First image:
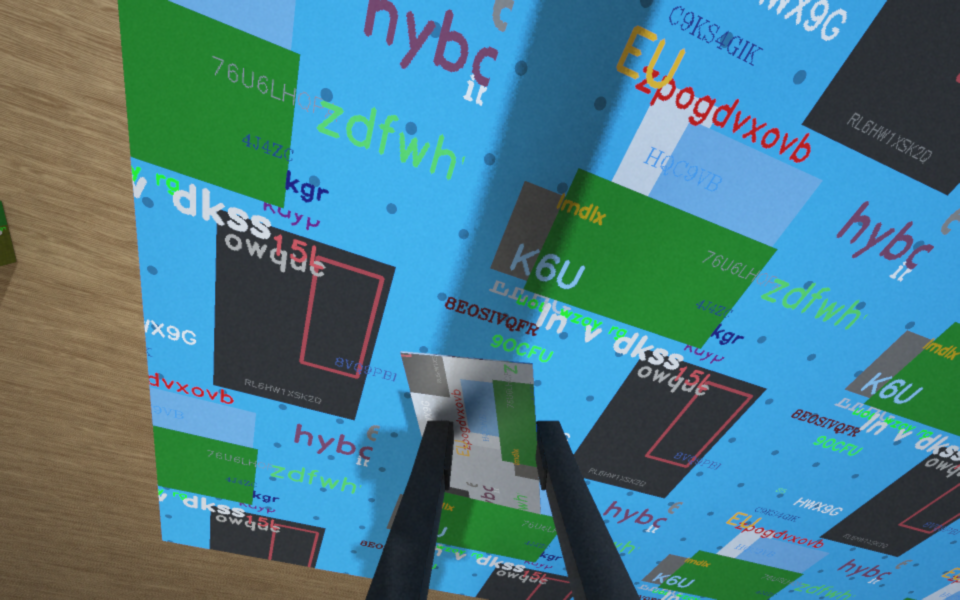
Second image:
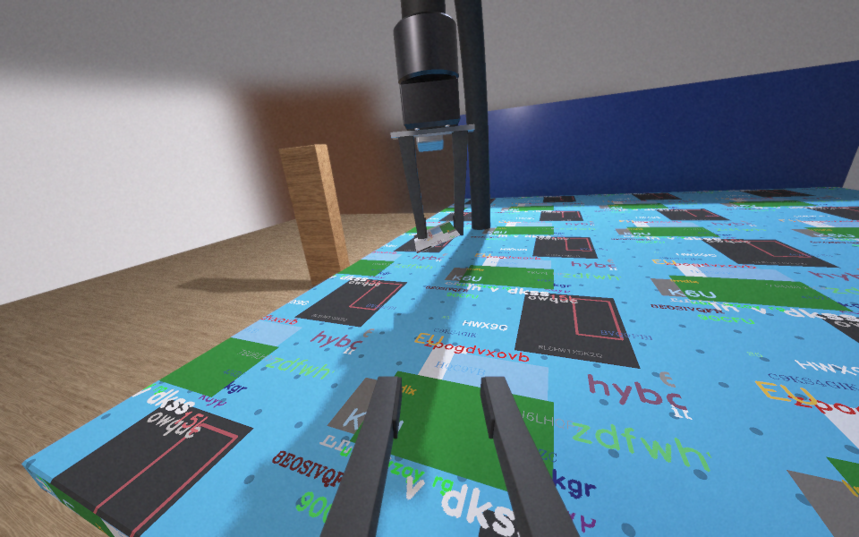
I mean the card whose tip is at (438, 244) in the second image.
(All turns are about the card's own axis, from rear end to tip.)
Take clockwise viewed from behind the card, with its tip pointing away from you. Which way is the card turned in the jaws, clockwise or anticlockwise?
clockwise

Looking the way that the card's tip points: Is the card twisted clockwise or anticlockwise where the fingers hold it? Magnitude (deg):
clockwise, 17.2°

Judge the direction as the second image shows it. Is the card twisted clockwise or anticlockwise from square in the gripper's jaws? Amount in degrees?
anticlockwise, 17.2°
